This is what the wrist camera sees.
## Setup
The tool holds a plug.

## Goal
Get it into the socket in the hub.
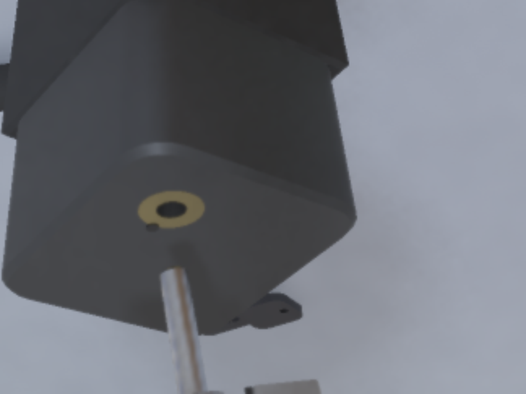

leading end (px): x=172, y=269
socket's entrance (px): x=171, y=209
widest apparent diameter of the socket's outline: 32 px
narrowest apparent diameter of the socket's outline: 17 px
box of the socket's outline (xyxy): [155, 200, 187, 218]
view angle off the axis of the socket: 58°
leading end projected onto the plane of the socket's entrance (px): x=171, y=213
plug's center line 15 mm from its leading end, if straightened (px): x=175, y=374
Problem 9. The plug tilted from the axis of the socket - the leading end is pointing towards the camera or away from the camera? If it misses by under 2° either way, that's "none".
towards
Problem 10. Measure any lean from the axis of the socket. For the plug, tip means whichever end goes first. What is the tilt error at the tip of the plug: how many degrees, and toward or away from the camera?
9° toward the camera
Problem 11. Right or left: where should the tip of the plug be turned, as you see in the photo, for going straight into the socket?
right
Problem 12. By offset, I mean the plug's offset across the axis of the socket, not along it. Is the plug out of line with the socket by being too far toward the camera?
No
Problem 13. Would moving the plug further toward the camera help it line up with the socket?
Yes
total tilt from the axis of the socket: 11°
